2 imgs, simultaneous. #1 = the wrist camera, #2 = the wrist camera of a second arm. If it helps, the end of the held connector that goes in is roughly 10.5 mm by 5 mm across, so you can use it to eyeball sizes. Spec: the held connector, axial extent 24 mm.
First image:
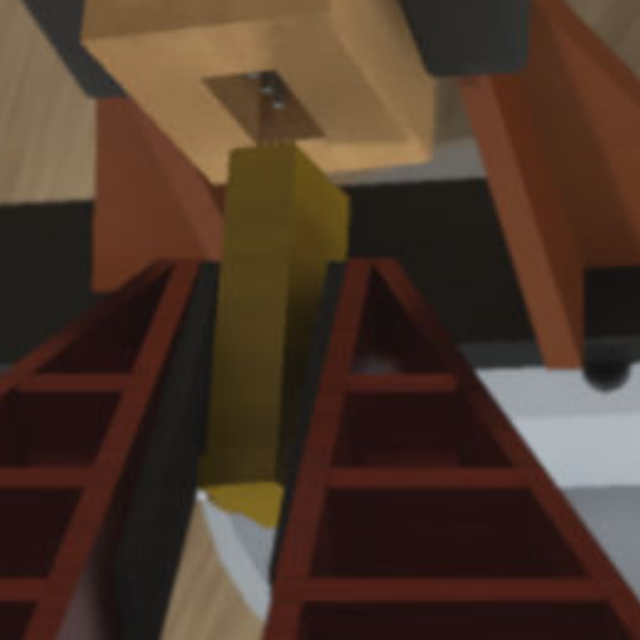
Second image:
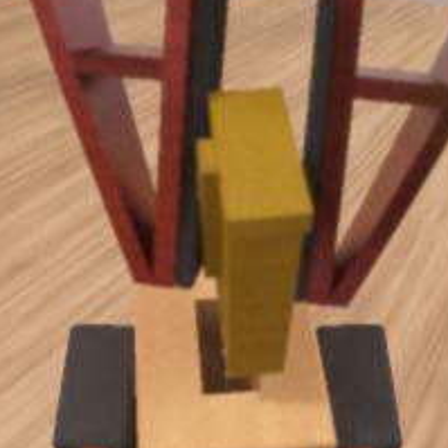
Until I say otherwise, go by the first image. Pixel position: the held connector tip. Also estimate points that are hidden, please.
(290, 171)

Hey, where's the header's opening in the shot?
(265, 108)

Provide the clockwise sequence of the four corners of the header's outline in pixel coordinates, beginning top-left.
(199, 78), (274, 69), (327, 137), (256, 145)

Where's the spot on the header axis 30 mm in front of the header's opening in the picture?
(233, 514)

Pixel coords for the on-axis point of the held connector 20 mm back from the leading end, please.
(274, 443)

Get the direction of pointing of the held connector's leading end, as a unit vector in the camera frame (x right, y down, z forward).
[0.00, -0.90, 0.43]

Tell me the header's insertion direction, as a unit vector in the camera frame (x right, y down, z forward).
[0.00, -0.88, 0.47]

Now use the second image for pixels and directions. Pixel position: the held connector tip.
(248, 327)

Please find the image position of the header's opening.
(226, 343)

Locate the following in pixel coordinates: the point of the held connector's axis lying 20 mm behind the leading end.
(254, 188)

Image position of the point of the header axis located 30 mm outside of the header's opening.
(228, 117)

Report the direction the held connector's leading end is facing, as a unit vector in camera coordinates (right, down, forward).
[0.00, 0.72, 0.70]

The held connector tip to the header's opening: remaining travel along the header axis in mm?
4.7 mm

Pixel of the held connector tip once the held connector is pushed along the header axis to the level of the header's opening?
(246, 352)

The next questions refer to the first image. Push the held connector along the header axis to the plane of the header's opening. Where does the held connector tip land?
(295, 113)

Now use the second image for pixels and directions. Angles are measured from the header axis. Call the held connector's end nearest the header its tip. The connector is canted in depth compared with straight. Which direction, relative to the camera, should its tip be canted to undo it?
Toward the camera

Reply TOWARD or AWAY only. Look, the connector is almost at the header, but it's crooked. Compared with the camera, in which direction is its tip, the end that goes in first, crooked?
AWAY

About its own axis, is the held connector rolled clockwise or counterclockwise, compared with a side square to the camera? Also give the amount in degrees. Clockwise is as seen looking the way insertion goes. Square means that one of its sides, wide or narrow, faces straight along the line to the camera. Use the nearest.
counterclockwise, 10 deg

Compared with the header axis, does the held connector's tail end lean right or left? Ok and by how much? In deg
0 deg

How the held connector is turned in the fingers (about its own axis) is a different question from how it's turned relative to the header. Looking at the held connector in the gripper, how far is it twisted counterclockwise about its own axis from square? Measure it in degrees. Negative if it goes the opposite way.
15

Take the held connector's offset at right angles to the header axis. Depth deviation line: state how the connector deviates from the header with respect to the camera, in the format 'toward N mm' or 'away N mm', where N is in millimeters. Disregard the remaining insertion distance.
toward 0.9 mm

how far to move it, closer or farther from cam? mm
farther, 0.9 mm

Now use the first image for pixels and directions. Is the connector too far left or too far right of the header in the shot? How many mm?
Right, 2.2 mm
